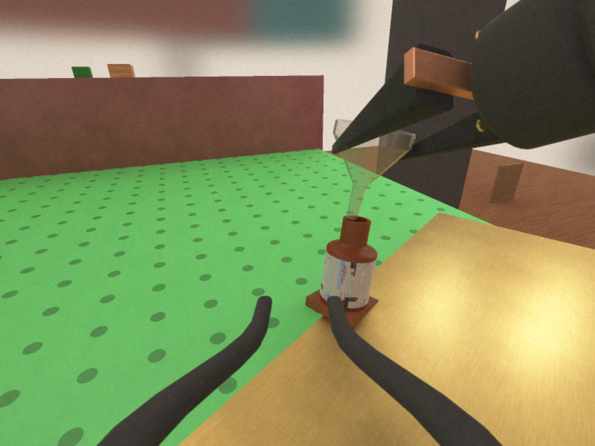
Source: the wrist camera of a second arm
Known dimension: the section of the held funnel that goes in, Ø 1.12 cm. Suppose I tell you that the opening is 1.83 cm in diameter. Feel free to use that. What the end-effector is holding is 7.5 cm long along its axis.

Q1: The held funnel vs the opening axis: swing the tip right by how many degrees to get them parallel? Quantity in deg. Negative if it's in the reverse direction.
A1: 4.7
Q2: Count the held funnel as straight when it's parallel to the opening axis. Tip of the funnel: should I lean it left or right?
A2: Right.
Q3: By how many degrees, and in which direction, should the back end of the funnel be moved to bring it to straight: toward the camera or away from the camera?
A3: 5.3°, away from the camera
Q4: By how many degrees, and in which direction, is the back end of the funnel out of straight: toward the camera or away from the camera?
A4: 5.3°, toward the camera
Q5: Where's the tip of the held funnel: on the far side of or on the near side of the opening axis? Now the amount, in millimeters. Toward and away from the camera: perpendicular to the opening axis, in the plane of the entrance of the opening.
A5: Unclear from this view: somewhere between 8.0 mm to the near side and 6.0 mm to the far side. I'd look again from closer, or from another side.
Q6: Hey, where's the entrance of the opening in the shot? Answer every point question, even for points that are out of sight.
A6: (357, 219)
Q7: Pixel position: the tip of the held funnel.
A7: (351, 217)
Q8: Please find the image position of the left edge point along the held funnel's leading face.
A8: (346, 216)
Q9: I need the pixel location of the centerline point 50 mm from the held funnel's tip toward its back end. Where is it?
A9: (366, 159)
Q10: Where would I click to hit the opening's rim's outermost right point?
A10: (367, 220)
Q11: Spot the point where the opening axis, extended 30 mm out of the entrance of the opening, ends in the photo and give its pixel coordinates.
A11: (363, 184)
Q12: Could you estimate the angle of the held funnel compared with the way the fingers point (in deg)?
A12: 62.7°
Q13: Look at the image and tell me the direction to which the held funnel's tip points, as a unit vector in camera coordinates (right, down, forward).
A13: [-0.17, 0.90, 0.40]
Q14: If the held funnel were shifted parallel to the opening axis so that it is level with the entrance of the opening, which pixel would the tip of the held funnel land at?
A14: (351, 219)
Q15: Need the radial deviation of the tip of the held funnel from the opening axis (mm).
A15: 5.9 mm
